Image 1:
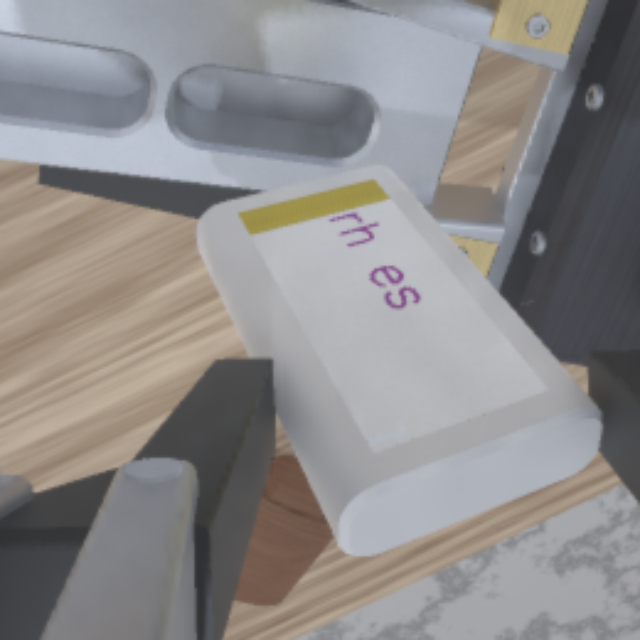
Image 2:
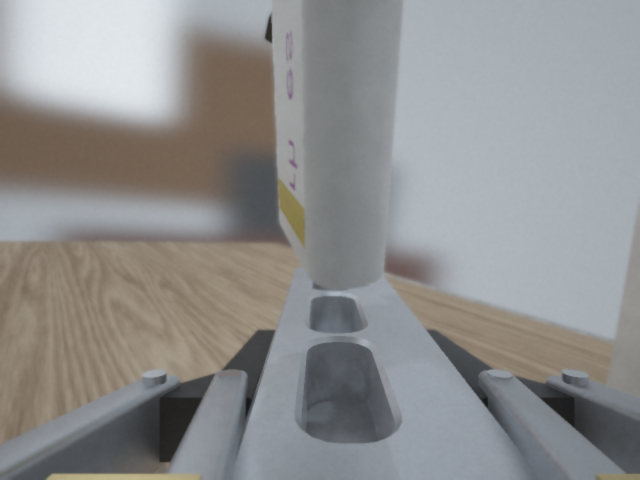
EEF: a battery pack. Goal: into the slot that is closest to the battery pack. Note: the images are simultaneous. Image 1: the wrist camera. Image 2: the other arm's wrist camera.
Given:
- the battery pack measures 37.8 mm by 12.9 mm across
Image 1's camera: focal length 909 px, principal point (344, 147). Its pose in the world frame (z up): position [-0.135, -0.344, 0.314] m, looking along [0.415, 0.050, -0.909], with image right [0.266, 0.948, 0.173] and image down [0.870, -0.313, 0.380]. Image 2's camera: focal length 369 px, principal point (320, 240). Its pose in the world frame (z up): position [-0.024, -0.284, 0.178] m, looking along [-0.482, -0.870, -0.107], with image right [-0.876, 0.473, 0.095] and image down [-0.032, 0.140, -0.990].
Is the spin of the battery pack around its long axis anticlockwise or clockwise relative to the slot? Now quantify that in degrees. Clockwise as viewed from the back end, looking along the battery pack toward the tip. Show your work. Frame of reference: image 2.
Across its tip, its midline runs from (295, 248) to (348, 243)
Matched to the slot, that would run from (295, 246) to (350, 246)
So it's rolled about 15° anticlockwise
Final answer: anticlockwise, 15 deg

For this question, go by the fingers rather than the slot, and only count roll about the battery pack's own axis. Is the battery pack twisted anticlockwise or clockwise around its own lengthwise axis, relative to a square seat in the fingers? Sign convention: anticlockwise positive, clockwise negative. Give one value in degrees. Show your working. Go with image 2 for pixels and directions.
Across its tip, its midline runs from (295, 248) to (348, 243)
Square in the fingers, that would run from (296, 249) to (348, 243)
So it's rolled about 1° clockwise
Final answer: -1

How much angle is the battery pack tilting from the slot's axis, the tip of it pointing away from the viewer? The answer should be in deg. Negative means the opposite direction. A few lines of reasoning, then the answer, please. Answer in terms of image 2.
If it were straight, the battery pack would be seen about 82° from end-on
It's seen about 68° from end-on
Its back end leans 82 - 68 = 14° toward the viewer, so its tip points away from the viewer
Final answer: 14

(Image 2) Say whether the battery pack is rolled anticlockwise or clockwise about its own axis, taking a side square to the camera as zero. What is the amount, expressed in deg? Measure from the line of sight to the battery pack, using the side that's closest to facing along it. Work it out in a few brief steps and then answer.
Across its tip, its midline runs from (295, 248) to (348, 243)
Square to the camera, that would run from (295, 245) to (350, 246)
So it's rolled about 16° anticlockwise
Final answer: anticlockwise, 16 deg

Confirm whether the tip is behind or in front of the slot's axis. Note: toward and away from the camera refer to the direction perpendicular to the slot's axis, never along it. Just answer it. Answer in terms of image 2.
in front

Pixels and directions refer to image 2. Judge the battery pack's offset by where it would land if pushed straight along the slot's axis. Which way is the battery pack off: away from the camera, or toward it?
toward
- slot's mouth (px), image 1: (275, 117)
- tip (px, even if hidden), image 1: (298, 210)
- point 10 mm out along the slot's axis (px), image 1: (280, 140)
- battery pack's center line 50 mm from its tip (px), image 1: (430, 408)
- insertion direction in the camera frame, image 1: [-0.17, -0.47, 0.87]
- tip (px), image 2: (322, 246)
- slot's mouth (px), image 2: (342, 375)
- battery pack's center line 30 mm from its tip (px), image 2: (323, 82)
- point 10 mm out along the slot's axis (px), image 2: (343, 330)
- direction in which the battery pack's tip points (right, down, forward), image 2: [0.00, 0.93, 0.36]
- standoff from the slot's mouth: 28.2 mm
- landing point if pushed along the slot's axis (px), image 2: (322, 380)
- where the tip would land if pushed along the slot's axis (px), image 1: (281, 138)
